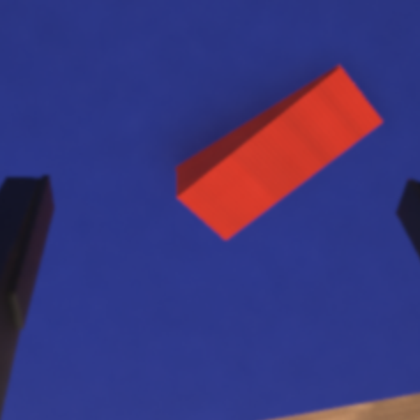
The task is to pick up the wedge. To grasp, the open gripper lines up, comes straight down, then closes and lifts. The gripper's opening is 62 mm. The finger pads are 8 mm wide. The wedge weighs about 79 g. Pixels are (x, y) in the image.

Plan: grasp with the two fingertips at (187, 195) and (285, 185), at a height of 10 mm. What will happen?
A finger hits the wedge on the way in.
